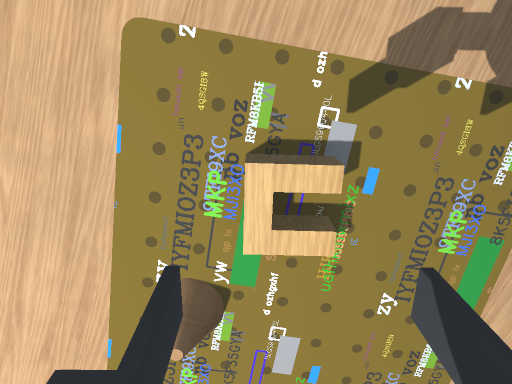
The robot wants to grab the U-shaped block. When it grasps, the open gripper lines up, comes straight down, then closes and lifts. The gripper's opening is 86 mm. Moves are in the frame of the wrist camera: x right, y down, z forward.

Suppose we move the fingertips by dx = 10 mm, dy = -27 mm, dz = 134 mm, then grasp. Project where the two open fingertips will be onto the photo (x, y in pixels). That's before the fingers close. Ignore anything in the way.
(233, 203) and (345, 204)

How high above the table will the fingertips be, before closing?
15 mm

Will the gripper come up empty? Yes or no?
No

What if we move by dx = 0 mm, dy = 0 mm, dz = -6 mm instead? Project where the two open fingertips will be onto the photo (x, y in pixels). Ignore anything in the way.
(177, 296) and (422, 297)

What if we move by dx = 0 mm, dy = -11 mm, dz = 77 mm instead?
(210, 234) and (354, 235)

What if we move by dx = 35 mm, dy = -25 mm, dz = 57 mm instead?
(269, 213) and (429, 214)

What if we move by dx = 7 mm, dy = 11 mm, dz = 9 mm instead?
(205, 312) and (421, 313)

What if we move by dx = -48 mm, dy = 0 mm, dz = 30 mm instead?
(91, 271) and (278, 272)

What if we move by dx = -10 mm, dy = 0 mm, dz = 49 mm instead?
(182, 263) and (349, 264)

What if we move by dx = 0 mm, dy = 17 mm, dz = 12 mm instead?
(188, 324) and (400, 325)

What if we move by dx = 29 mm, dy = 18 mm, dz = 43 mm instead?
(260, 301) and (432, 302)
